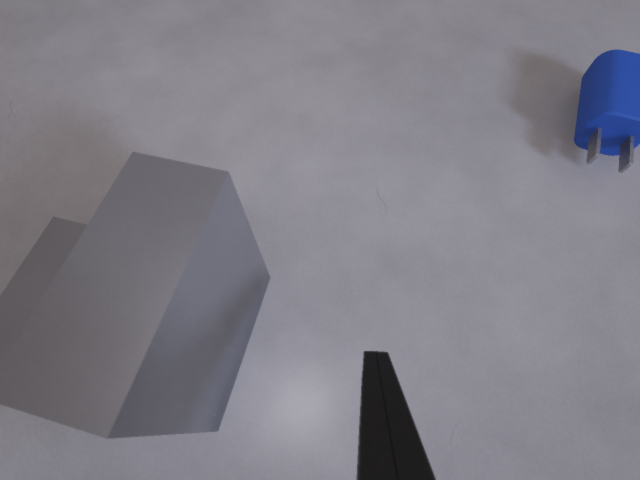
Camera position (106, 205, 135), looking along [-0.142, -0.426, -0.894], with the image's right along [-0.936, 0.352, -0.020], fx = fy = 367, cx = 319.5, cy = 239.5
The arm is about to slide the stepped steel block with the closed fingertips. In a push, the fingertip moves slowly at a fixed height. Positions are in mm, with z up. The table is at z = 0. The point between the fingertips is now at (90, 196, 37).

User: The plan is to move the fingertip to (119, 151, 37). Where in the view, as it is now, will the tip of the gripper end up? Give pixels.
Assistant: (221, 250)

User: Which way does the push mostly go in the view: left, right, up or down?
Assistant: left

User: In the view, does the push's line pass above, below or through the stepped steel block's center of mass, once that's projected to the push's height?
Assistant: Above it

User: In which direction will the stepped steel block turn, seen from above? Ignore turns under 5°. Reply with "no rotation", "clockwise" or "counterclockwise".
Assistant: counterclockwise

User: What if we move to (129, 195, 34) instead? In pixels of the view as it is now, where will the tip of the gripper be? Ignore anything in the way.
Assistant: (228, 419)

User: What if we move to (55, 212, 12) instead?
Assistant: (489, 385)
